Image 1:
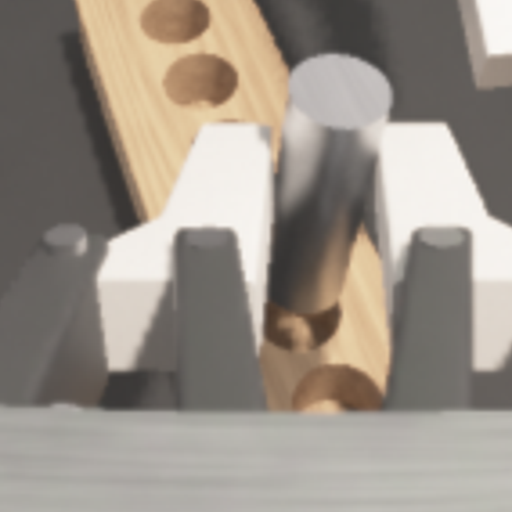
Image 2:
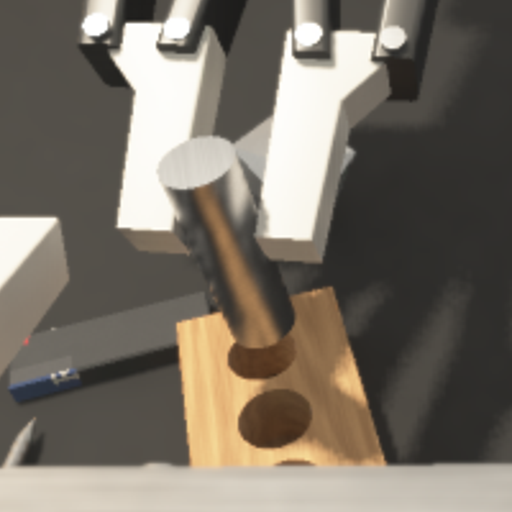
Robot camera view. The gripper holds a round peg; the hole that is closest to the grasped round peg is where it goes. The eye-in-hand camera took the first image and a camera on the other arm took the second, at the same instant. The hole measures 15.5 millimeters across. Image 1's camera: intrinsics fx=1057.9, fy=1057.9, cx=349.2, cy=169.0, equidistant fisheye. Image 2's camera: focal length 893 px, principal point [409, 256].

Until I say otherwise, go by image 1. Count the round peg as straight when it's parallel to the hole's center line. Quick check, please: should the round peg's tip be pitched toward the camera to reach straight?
No
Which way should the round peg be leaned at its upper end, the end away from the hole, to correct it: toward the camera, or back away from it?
Toward the camera
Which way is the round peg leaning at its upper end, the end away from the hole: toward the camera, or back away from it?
Back away from it
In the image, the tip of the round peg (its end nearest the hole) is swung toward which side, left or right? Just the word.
left
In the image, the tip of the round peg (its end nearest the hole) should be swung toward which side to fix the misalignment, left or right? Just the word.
right
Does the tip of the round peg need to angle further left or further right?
Further right
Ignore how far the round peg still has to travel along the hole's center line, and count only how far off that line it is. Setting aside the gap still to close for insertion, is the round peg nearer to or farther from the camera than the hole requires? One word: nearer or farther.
nearer
